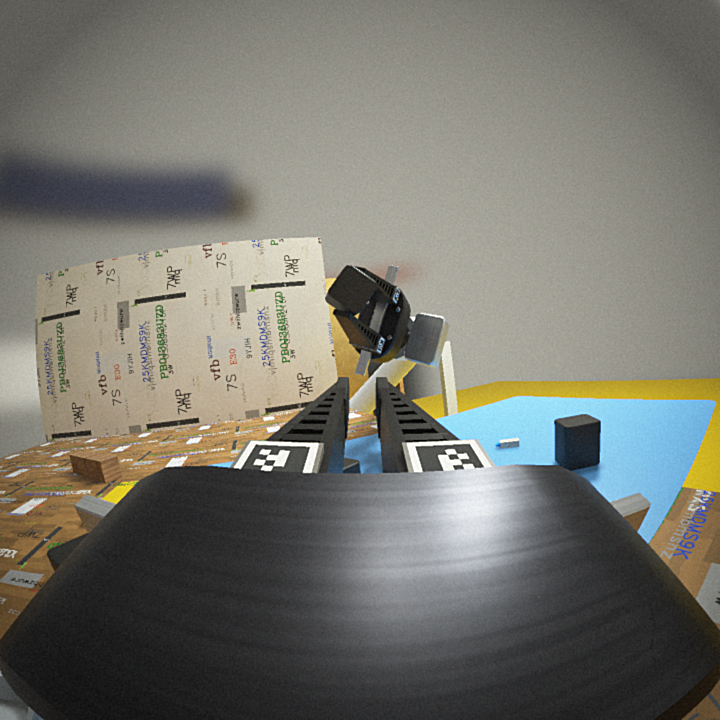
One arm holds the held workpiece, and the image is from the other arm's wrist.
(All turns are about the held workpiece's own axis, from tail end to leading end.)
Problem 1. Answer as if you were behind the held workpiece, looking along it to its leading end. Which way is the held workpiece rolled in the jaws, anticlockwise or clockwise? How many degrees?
anticlockwise, 16°
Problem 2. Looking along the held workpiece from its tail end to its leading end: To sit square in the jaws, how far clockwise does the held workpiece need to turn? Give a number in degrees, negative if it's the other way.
16
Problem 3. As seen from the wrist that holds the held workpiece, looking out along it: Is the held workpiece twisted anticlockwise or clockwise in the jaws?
anticlockwise
